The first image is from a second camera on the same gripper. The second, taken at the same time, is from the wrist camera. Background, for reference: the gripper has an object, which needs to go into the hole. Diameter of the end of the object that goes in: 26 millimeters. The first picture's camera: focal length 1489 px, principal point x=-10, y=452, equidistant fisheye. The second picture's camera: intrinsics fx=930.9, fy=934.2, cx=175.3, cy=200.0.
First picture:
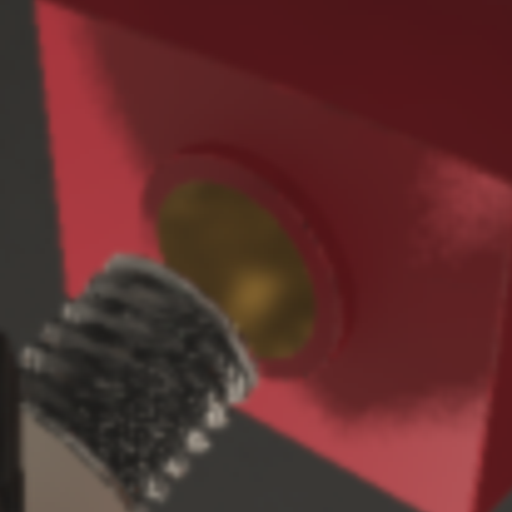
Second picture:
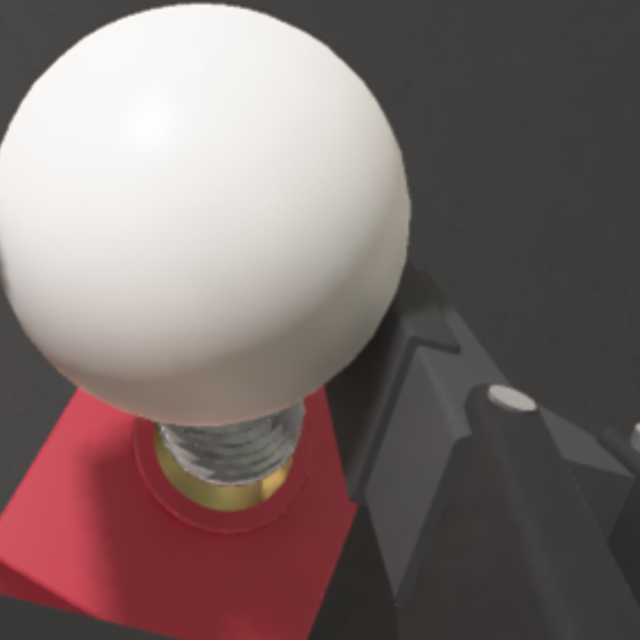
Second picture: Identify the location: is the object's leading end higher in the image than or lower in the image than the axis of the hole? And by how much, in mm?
Lower, 1 mm
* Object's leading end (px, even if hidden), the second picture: x=231, y=421
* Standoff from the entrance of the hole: 11 mm
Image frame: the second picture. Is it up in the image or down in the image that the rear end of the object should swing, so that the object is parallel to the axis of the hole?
Down
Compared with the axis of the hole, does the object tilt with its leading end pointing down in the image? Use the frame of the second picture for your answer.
Yes
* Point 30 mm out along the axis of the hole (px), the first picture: x=79, y=390
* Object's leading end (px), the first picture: x=185, y=319
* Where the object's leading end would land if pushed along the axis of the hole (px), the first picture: x=239, y=277
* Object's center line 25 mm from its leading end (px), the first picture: x=60, y=461
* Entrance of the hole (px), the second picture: x=224, y=437
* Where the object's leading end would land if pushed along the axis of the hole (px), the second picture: x=219, y=440
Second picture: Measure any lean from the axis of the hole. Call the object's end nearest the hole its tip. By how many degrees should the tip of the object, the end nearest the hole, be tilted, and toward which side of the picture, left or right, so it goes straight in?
15° to the left
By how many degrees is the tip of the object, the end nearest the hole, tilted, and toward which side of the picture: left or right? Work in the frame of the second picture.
15° to the right
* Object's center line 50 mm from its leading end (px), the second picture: x=204, y=251
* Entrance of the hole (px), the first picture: x=233, y=271
